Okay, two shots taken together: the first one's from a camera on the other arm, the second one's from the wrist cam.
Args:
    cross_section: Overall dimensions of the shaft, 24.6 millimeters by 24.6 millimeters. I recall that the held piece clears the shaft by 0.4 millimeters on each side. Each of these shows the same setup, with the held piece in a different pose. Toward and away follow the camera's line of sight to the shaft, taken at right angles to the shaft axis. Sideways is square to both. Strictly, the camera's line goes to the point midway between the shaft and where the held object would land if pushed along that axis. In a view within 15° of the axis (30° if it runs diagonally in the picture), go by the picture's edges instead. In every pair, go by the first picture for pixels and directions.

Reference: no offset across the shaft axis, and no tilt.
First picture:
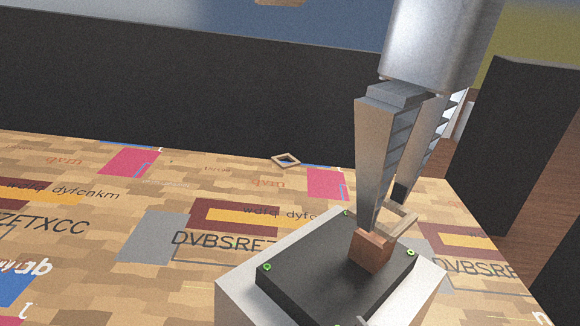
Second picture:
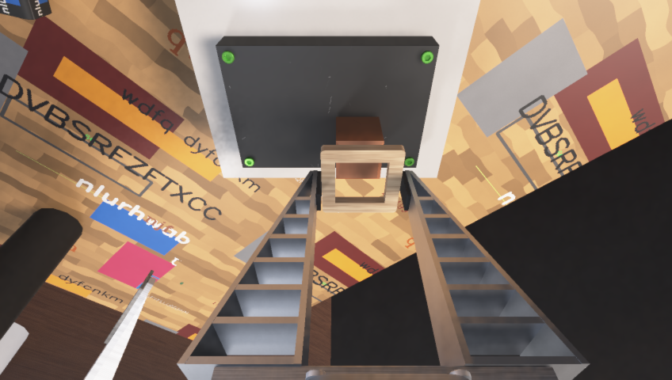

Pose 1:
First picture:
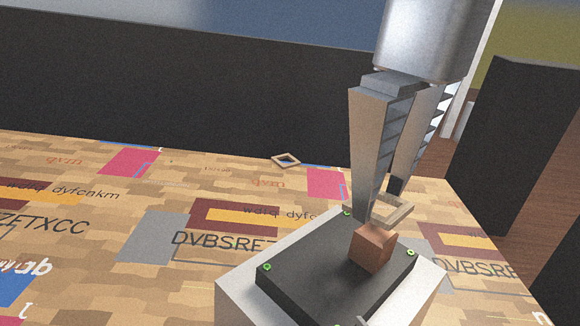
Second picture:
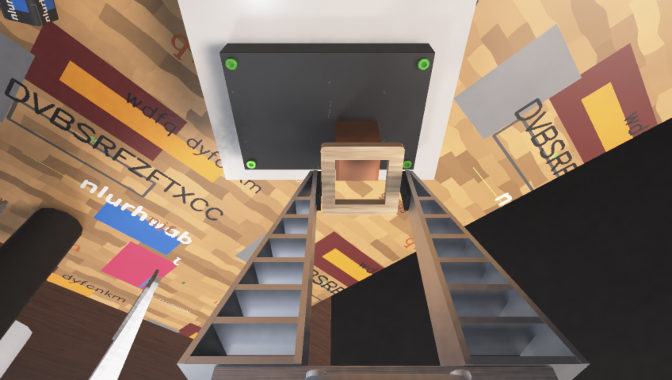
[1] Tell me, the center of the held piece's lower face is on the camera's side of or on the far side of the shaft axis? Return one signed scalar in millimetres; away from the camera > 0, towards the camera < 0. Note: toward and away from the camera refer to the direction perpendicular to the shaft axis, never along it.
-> 1.9
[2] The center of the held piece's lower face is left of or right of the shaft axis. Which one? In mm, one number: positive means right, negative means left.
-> -4.2
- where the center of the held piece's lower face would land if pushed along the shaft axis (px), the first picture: [372, 227]
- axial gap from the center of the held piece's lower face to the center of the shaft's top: 16.9 mm

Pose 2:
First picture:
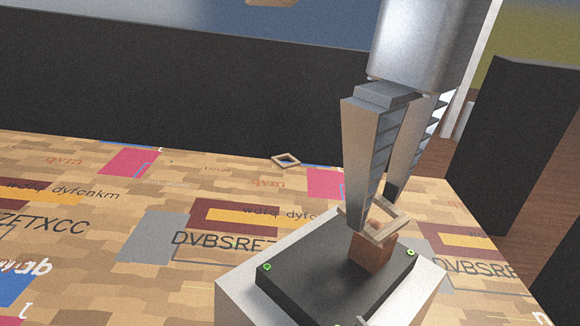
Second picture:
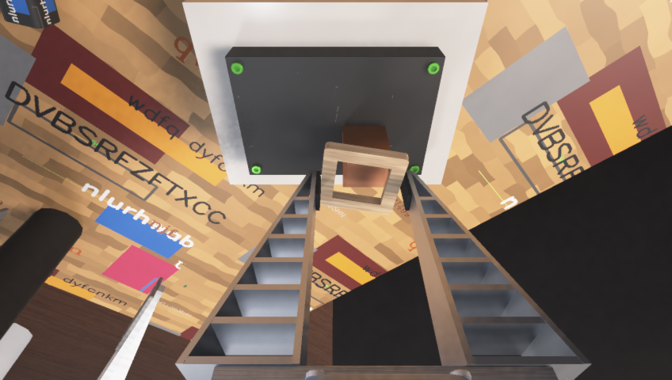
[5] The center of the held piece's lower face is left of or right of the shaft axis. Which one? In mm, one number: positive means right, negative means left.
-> -6.4
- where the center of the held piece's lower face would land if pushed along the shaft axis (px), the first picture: [368, 228]
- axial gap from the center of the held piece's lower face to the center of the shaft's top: 11.5 mm

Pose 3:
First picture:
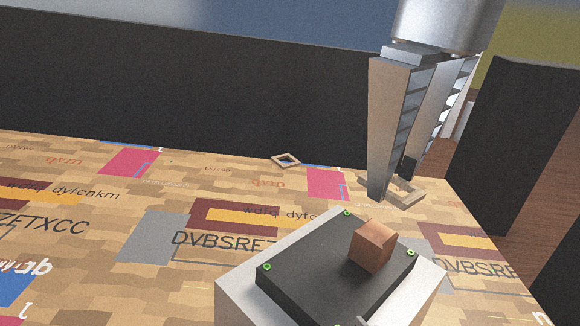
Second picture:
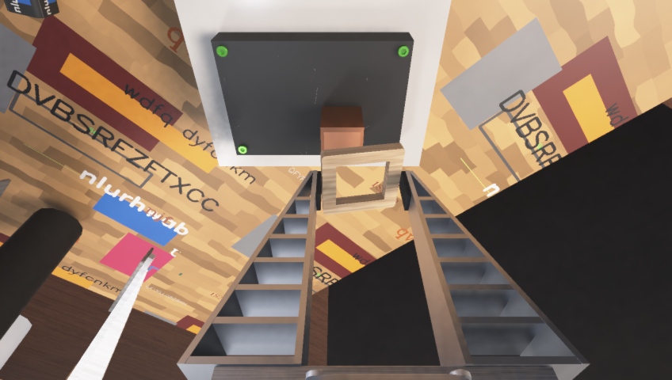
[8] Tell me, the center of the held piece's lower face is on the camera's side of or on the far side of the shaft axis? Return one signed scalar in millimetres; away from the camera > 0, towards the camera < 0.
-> 8.8
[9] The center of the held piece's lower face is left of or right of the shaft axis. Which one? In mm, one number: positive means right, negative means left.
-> 0.3
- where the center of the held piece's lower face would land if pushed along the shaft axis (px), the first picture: [379, 224]
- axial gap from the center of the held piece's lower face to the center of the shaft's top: 31.9 mm

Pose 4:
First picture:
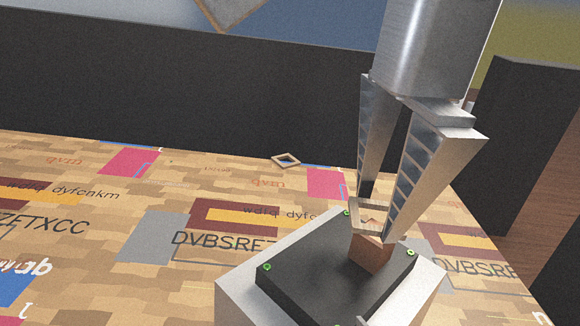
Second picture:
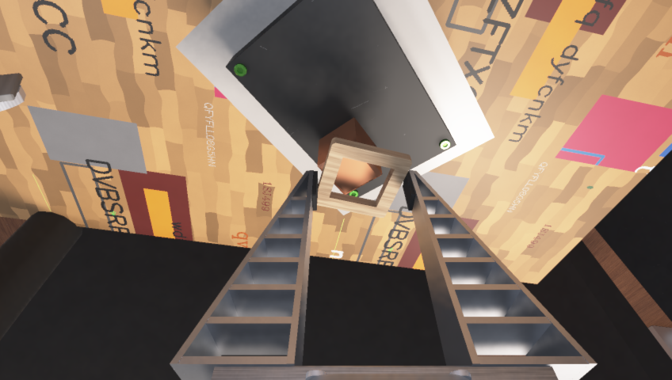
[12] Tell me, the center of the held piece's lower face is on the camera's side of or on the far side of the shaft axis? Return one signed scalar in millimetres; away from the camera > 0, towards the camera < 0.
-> 2.9
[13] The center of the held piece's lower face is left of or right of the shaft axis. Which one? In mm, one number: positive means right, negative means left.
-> -4.2
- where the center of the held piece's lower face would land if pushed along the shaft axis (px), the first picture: [372, 226]
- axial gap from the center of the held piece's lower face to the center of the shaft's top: 6.5 mm

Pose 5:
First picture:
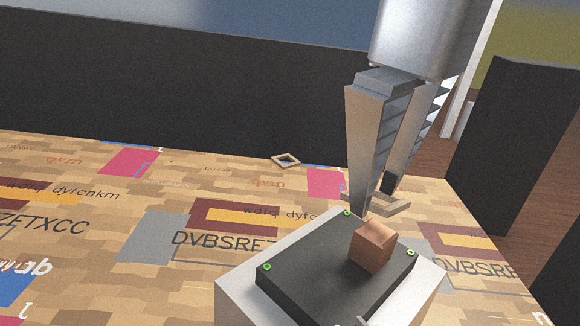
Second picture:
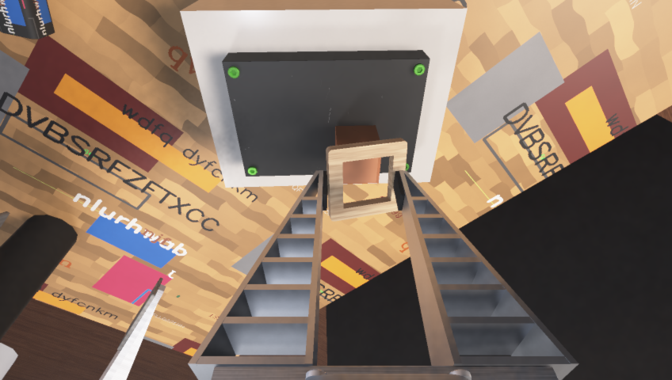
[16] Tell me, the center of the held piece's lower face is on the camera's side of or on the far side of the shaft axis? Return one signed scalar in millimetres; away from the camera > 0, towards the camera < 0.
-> 3.2
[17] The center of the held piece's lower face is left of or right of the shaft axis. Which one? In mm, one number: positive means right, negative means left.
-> -7.4
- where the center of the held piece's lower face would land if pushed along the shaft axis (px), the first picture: [368, 224]
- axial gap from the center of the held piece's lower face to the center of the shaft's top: 20.5 mm
